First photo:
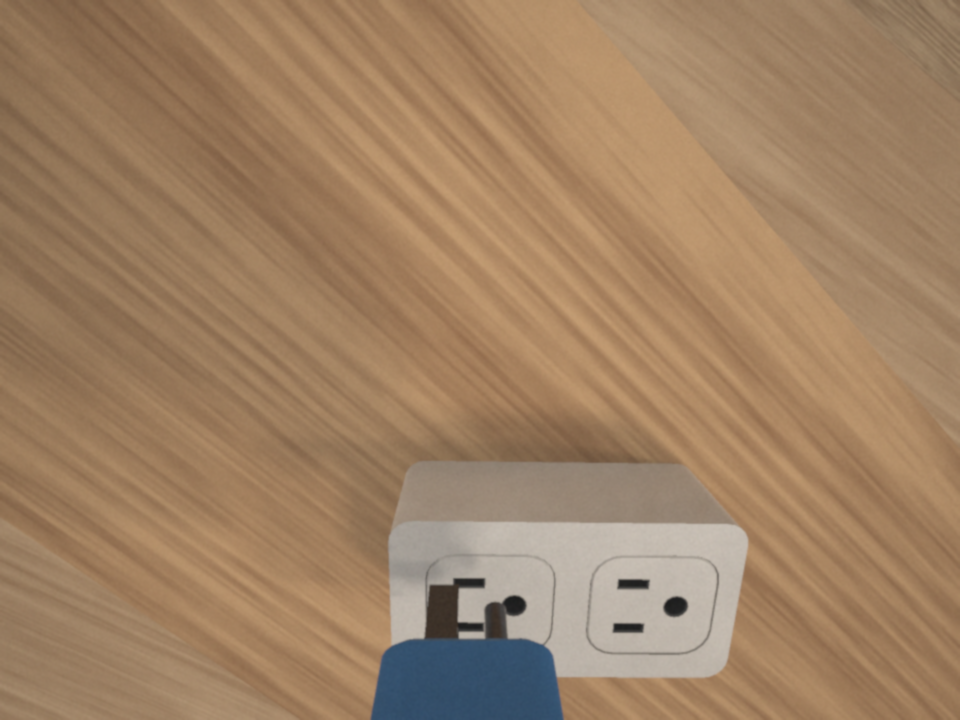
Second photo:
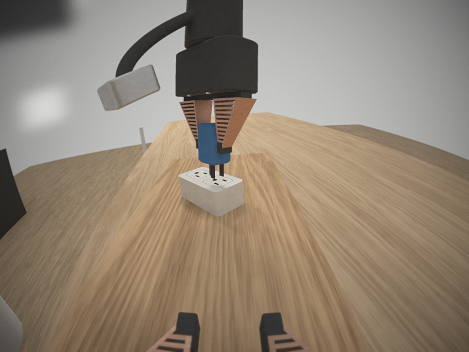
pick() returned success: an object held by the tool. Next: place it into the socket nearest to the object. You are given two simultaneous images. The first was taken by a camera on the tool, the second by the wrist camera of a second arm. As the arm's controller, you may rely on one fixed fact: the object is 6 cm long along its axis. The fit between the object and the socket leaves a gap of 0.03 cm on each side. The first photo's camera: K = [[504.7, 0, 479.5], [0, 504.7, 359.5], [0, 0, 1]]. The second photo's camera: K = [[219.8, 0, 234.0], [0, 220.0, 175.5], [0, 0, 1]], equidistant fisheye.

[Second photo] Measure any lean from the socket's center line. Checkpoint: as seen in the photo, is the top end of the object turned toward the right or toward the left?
right

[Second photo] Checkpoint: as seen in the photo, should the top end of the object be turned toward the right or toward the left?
left

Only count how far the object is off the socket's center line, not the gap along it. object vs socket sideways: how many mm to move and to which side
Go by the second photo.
3.1 mm, right

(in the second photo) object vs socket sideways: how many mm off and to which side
3.1 mm, left

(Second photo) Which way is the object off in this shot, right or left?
It's off to the left.

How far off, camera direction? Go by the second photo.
9.0 mm too close to the camera.

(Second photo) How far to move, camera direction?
9.0 mm away from the camera.

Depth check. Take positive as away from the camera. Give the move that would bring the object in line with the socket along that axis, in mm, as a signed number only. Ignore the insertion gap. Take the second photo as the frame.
+9.0

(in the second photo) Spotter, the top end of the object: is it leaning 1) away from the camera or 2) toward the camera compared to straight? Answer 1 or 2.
1
